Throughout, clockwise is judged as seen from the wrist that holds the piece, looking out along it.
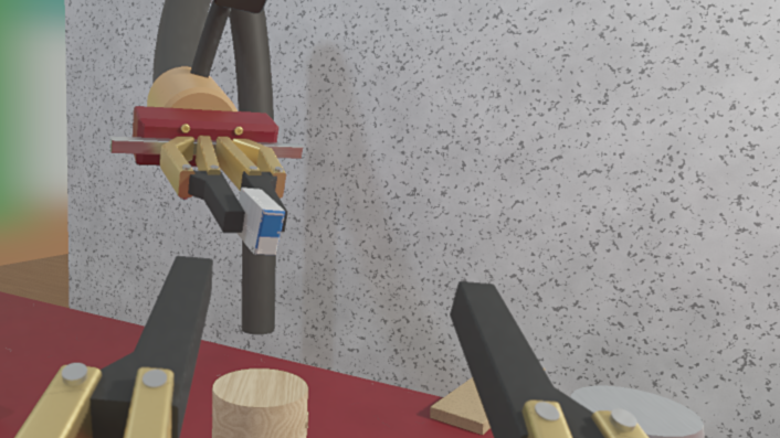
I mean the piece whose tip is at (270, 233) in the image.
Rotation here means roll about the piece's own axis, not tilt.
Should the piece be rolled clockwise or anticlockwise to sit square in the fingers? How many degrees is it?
Clockwise, 5°
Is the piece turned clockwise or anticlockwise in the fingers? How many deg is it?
Anticlockwise, 5°
